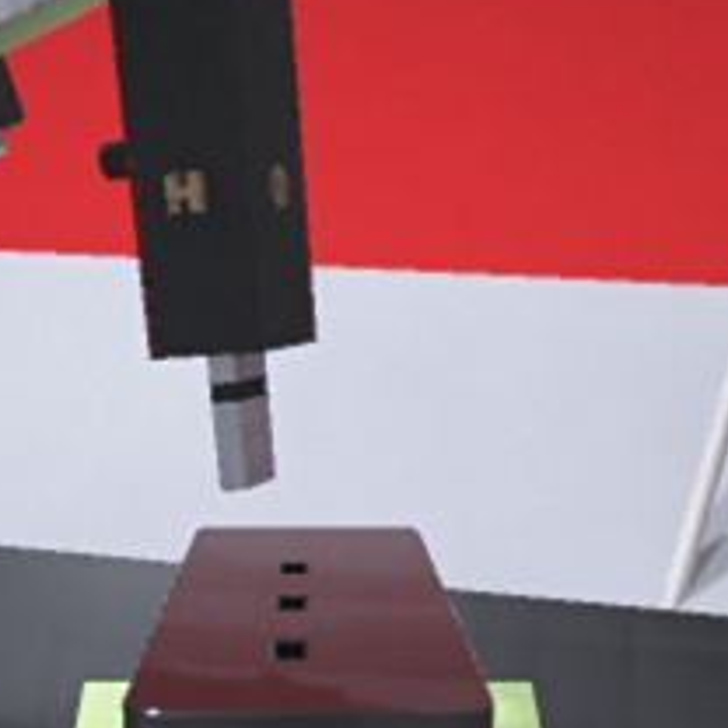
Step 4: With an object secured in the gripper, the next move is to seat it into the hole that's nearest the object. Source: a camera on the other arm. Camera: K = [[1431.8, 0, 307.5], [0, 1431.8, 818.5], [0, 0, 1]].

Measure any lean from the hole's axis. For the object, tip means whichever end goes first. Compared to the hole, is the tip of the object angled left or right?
Right.
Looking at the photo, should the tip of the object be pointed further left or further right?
It should be pointed further left.
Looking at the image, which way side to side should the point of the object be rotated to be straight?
Left
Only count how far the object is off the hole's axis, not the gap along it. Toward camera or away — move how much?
3 mm away from the camera.
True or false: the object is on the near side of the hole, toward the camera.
True
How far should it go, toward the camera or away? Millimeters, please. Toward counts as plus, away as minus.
-3 mm
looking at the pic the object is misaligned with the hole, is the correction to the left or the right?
to the right
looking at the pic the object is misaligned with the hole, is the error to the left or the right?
to the left
